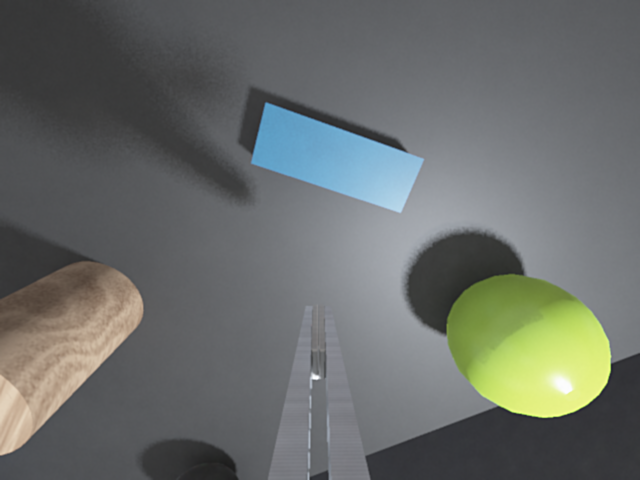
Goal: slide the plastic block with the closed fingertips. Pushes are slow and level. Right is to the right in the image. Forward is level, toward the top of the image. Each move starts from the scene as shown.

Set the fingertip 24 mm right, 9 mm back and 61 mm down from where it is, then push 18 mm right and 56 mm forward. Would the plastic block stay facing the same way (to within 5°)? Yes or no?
No

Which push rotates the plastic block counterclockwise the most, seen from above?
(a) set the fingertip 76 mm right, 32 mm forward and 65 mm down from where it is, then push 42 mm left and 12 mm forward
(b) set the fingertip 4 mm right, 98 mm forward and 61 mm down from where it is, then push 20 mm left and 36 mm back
(b)

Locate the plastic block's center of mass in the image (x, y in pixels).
(336, 159)

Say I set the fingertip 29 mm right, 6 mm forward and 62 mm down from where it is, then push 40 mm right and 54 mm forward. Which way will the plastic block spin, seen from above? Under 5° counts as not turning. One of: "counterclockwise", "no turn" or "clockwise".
counterclockwise

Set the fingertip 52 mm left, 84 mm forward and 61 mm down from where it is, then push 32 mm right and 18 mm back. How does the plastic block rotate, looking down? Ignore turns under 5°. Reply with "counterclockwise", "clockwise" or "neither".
neither

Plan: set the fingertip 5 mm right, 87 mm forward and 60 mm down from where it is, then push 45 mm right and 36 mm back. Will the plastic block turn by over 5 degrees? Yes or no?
Yes

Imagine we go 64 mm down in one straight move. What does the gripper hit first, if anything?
Nothing

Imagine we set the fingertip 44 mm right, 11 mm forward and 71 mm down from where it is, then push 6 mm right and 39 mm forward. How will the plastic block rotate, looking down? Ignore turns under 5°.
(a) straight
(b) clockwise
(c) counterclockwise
c

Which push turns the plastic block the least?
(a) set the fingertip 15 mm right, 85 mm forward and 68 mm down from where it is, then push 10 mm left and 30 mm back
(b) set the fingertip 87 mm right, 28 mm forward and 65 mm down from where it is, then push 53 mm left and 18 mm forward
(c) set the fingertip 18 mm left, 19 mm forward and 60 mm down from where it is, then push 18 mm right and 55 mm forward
(b)

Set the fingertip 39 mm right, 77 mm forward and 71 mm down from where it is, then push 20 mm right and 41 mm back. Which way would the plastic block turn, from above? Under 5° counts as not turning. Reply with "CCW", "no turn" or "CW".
CW

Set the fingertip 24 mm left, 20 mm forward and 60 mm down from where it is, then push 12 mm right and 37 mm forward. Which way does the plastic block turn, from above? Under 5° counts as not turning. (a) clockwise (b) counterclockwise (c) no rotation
a
